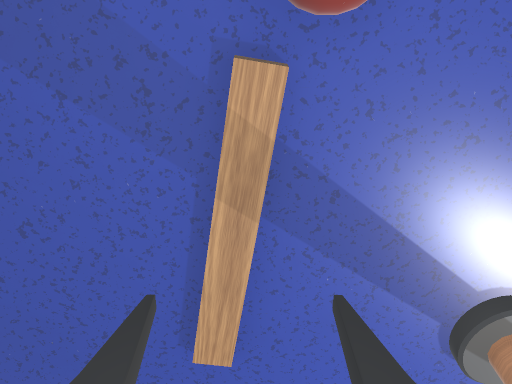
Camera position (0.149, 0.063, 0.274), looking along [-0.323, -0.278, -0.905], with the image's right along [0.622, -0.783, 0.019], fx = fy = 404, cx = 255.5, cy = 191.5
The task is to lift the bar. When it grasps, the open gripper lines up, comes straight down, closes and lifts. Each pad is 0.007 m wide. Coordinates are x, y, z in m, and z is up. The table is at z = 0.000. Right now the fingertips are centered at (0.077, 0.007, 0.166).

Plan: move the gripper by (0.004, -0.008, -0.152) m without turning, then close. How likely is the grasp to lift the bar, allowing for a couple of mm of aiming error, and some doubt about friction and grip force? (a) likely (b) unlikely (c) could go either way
c

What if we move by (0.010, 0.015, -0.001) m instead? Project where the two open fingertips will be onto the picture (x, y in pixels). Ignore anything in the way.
(134, 257) and (320, 258)

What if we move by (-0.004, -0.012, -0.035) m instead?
(190, 265) and (330, 266)

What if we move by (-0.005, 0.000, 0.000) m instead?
(148, 309) and (323, 309)
